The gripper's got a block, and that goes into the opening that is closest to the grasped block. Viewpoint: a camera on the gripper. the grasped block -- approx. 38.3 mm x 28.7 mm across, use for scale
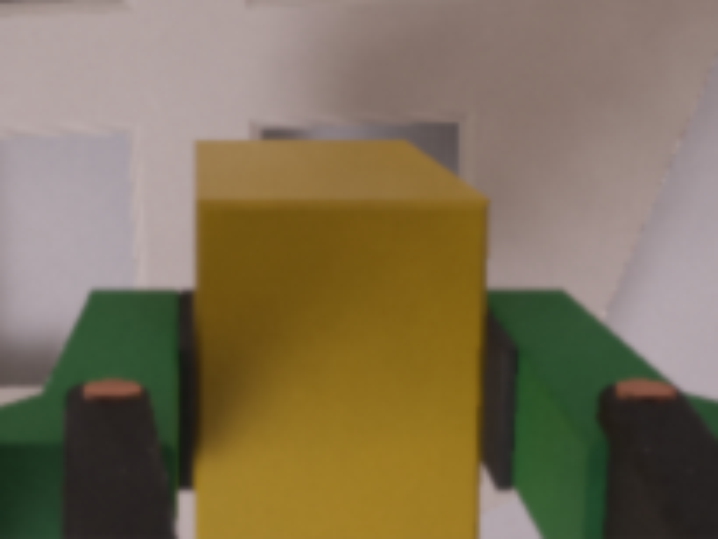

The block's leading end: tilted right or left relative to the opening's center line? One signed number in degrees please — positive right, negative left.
0
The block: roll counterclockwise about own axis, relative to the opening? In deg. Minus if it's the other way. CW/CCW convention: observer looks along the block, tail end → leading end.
-2
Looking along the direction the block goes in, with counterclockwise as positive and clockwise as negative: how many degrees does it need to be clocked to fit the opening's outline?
2°
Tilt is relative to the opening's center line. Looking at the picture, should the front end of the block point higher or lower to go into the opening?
higher
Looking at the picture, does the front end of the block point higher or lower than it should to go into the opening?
lower
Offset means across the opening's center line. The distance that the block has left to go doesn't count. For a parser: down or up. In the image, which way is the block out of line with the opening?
up
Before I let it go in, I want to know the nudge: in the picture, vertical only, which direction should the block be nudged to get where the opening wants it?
Down
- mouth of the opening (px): (363, 255)
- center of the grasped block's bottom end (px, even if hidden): (297, 277)
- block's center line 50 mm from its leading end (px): (325, 354)
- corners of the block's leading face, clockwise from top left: (199, 144), (398, 144), (393, 406), (199, 406)
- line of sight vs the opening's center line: 12 degrees
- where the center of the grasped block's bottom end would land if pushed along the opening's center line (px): (284, 231)
